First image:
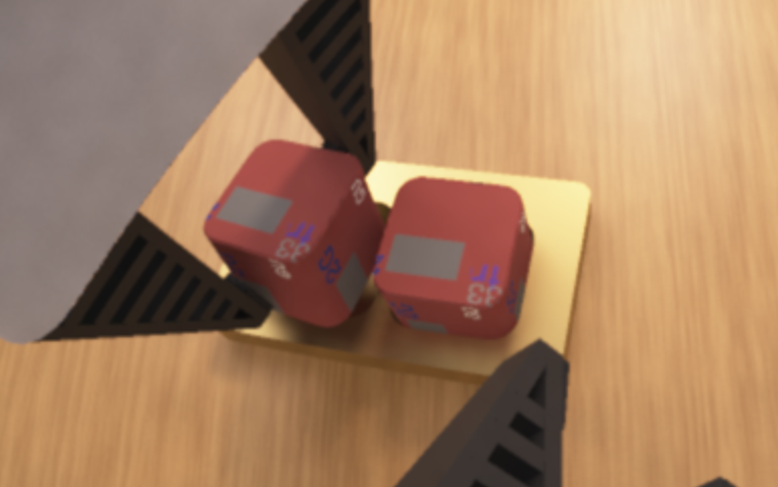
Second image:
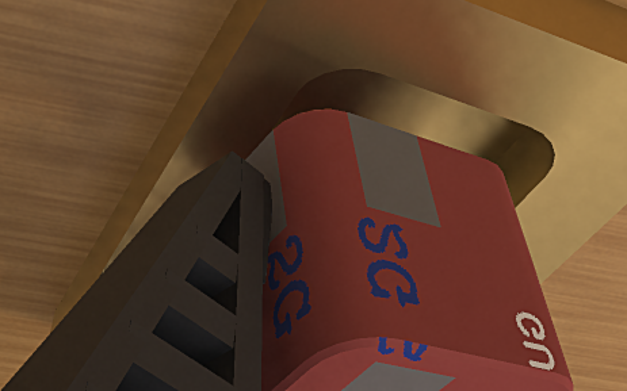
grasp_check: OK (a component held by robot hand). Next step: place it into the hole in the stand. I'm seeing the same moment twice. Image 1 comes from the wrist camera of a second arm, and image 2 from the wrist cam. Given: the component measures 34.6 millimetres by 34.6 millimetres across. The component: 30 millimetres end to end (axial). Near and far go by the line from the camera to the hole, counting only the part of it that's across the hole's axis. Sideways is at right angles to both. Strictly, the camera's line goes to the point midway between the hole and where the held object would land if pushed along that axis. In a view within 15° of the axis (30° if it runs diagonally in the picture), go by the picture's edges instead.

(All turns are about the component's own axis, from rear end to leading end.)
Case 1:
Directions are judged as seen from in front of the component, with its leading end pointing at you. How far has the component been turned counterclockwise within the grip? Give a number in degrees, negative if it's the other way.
-15
